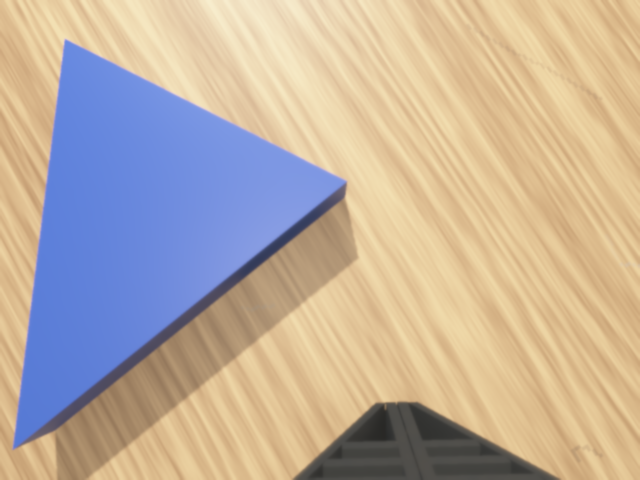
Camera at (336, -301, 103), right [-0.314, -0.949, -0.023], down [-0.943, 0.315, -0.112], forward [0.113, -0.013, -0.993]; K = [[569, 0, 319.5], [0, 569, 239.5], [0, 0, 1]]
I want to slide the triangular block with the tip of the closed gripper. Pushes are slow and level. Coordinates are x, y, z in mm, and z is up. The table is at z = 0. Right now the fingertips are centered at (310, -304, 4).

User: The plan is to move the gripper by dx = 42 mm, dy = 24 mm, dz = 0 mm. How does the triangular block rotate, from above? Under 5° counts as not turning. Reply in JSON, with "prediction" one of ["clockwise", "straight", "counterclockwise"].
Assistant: {"prediction": "straight"}

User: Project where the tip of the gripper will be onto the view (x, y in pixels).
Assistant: (186, 255)
